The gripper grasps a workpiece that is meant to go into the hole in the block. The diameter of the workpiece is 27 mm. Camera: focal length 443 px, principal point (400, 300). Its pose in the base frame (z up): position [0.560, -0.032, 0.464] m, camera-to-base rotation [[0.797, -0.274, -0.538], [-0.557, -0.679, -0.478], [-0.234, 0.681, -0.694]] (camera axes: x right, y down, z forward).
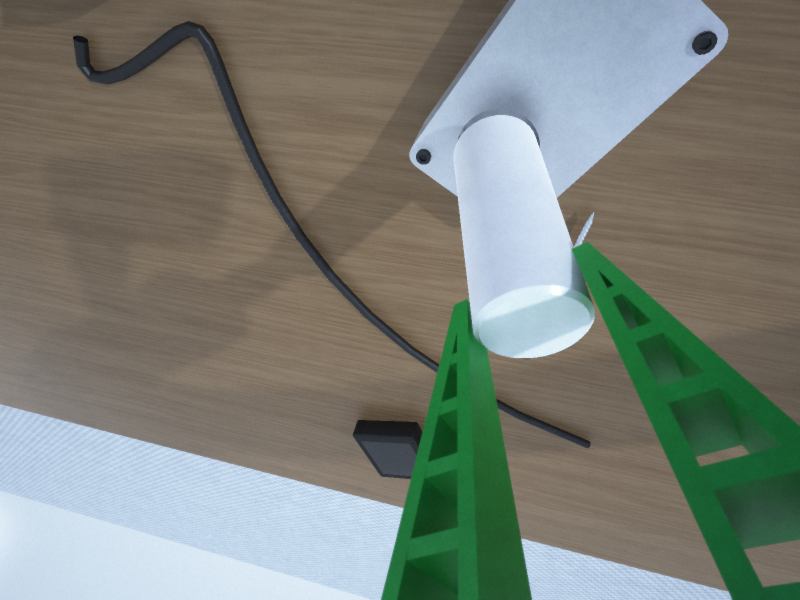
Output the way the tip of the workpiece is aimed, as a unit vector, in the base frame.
[-0.12, 0.21, -0.97]
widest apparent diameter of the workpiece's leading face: 77 px
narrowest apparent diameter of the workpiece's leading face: 63 px
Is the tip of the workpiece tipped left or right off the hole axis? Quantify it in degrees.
left, 13°
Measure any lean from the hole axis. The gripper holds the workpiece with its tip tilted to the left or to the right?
The tip is tilted to the left.
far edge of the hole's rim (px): (490, 186)
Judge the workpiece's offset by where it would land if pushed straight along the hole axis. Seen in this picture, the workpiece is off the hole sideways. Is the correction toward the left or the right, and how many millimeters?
Toward the right, 0.9 mm
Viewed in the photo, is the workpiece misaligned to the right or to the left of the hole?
Left
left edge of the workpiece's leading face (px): (457, 151)
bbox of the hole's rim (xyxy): [456, 108, 539, 186]
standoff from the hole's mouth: 11.2 mm
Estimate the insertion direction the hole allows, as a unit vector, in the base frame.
[0.00, 0.00, -1.00]
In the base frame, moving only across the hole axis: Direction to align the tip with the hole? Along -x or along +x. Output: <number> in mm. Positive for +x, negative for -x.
-1.9
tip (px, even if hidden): (494, 152)
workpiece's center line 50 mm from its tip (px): (518, 259)
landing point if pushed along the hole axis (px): (496, 137)
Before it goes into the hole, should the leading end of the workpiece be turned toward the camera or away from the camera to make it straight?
away
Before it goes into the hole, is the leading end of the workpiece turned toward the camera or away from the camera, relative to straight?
toward
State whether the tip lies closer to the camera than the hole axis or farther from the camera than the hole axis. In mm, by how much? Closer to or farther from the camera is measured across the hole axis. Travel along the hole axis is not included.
closer, 4.4 mm
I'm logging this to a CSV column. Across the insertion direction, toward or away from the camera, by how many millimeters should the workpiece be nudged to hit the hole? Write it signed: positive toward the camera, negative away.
-4.4
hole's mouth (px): (497, 150)
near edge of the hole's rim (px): (505, 108)
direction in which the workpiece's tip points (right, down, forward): [0.01, -0.77, 0.64]
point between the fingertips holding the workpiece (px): (523, 286)
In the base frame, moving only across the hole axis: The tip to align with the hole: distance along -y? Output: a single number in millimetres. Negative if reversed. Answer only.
+4.1
